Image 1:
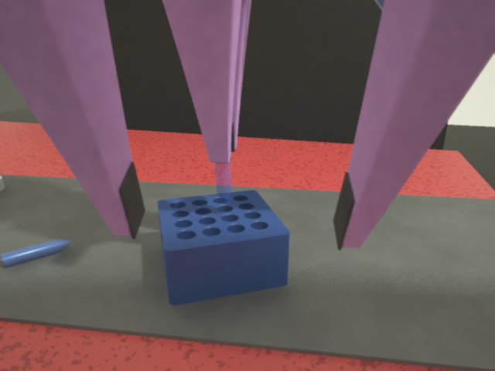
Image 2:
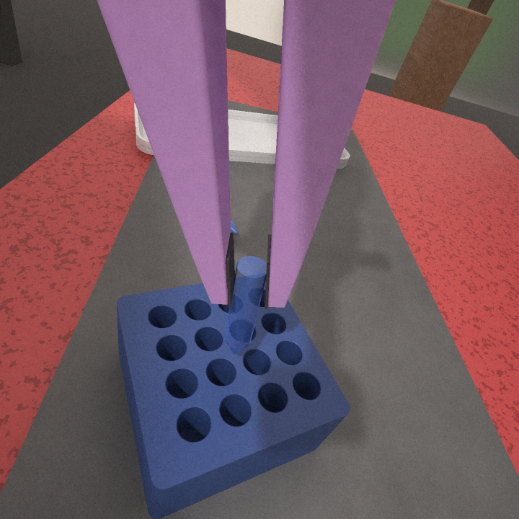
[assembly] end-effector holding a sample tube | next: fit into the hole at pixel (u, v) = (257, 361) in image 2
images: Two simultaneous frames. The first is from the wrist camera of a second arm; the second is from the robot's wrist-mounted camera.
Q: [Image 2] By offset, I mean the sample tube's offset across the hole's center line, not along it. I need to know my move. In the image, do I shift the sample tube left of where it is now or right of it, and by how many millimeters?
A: Right of it, 9.3 mm
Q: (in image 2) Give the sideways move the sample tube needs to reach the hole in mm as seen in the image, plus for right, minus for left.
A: +9.3 mm
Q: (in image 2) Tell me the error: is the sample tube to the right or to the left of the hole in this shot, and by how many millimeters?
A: To the left, 9.3 millimeters
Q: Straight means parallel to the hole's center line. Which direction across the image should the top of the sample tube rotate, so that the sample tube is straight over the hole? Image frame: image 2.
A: Right
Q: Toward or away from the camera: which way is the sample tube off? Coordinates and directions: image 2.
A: Toward the camera
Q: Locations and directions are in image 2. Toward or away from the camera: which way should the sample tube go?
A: Away from the camera
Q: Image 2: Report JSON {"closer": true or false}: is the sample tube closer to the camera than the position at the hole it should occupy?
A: {"closer": true}
